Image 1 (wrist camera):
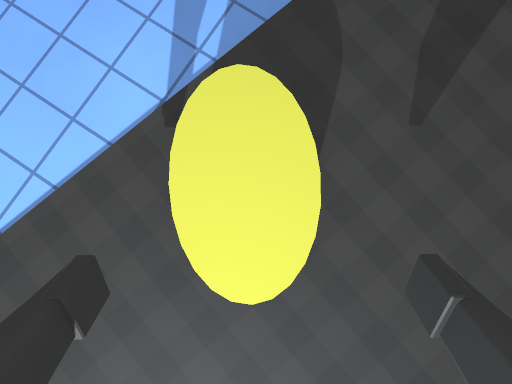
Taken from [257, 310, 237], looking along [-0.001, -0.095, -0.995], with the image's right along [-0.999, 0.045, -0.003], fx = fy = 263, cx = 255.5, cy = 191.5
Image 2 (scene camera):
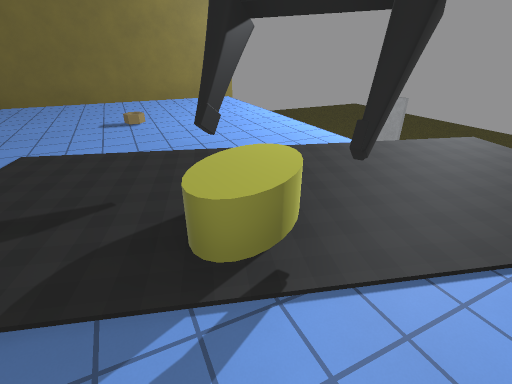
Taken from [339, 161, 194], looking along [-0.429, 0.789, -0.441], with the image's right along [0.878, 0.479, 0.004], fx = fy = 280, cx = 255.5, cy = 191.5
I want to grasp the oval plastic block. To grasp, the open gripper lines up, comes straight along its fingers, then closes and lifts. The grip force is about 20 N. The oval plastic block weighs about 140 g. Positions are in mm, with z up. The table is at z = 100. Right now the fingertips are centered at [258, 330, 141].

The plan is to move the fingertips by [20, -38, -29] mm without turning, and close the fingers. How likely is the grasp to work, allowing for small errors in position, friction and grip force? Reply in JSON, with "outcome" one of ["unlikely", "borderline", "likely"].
{"outcome": "likely"}
